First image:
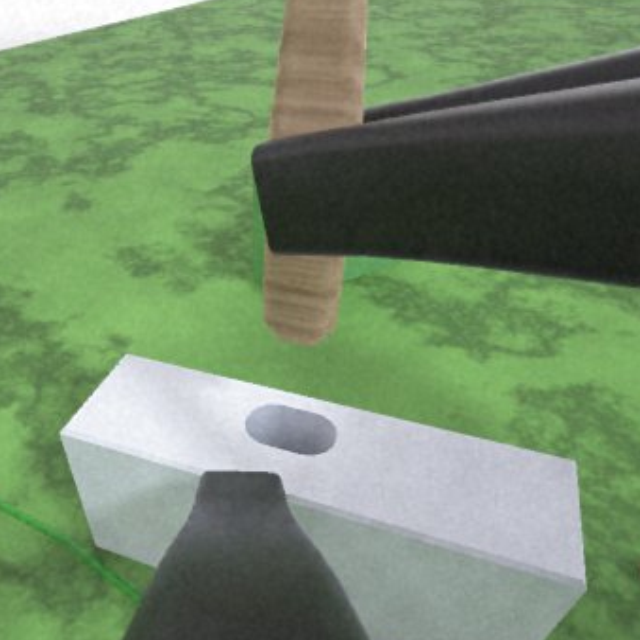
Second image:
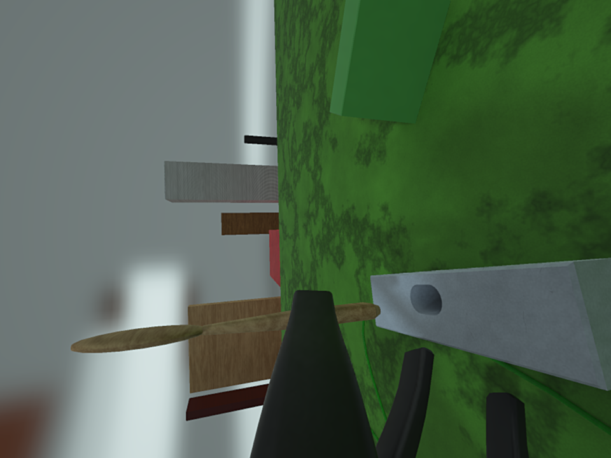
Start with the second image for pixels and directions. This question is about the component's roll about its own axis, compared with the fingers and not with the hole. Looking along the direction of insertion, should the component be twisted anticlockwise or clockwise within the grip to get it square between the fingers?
clockwise

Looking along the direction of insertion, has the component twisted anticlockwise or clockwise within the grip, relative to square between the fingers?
anticlockwise

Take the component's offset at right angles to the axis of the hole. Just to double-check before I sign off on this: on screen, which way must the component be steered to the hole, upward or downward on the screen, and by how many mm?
Upward, 1.9 mm
